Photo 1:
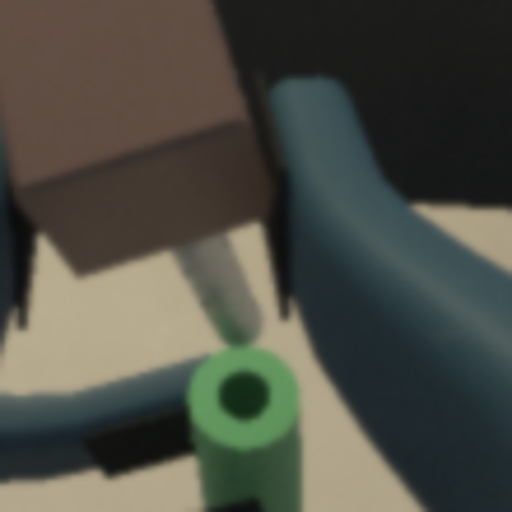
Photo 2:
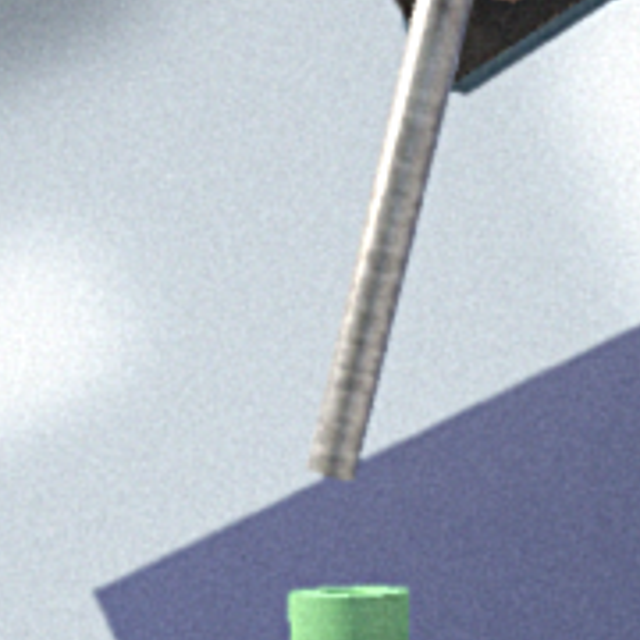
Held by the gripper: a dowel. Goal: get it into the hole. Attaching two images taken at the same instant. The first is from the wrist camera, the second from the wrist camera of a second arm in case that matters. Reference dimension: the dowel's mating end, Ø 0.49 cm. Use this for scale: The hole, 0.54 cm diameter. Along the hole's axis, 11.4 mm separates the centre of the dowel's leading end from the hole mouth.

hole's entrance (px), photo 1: (244, 395)
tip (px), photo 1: (238, 322)
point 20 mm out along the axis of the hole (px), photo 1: (236, 285)
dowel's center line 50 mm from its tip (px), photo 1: (144, 135)
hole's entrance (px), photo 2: (348, 591)
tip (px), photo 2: (330, 473)
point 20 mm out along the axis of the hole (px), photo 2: (342, 382)
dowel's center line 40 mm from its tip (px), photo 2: (435, 37)
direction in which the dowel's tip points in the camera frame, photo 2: [-0.23, 0.95, 0.20]
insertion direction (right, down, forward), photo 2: [0.03, 1.00, 0.05]
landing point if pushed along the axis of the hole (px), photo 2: (334, 592)
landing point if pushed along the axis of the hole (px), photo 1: (243, 382)

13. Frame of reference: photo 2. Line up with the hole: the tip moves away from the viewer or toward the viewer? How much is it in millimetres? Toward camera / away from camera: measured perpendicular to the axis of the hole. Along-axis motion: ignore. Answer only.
toward, 0.2 mm

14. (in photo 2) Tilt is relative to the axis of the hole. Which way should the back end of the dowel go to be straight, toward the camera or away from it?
Away from the camera, by 9.0°.

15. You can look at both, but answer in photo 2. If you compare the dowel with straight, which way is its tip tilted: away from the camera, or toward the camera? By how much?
Away from the camera, 9.0 degrees
